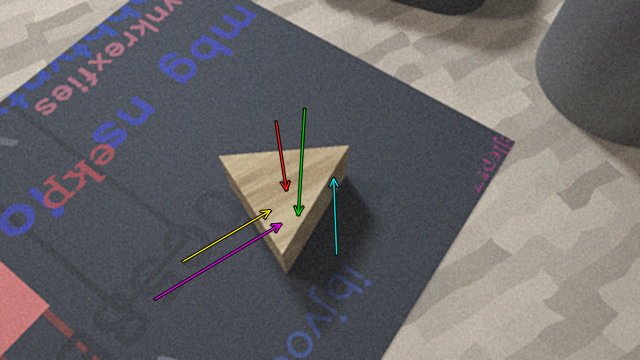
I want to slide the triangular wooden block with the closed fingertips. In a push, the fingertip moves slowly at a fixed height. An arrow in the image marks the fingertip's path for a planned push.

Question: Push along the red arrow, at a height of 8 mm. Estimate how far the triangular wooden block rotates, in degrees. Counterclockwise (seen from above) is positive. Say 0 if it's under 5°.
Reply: 0
